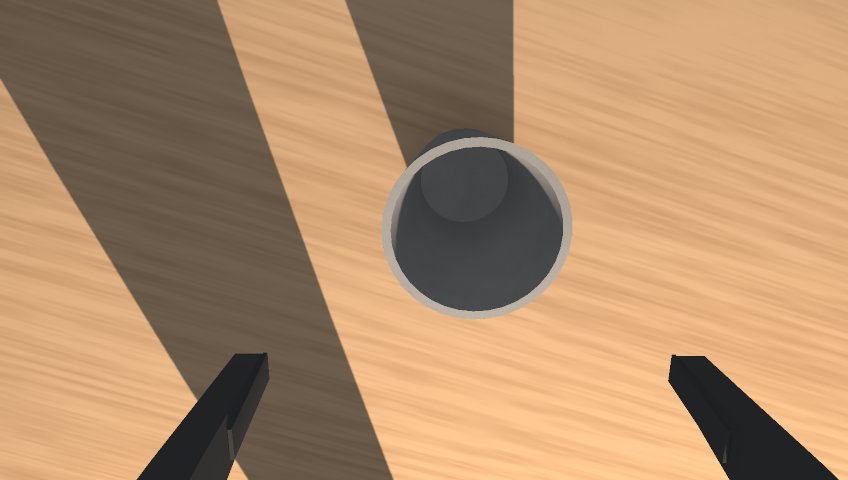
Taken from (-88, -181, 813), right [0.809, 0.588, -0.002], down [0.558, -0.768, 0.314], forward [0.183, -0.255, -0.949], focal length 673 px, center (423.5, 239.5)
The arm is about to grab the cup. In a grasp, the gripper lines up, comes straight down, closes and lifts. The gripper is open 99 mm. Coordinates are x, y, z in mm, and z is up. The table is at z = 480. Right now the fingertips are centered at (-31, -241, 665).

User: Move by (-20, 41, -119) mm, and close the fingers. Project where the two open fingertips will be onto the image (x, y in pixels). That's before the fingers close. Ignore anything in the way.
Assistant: (346, 115) and (598, 116)

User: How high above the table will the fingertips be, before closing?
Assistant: 66 mm

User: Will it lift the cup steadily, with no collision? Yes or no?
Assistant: No

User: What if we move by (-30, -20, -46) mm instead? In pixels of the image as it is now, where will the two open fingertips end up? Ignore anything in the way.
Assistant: (187, 288) and (505, 289)

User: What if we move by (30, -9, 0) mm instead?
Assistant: (349, 452) and (732, 454)

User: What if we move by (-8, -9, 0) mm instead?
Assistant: (220, 374) and (619, 376)
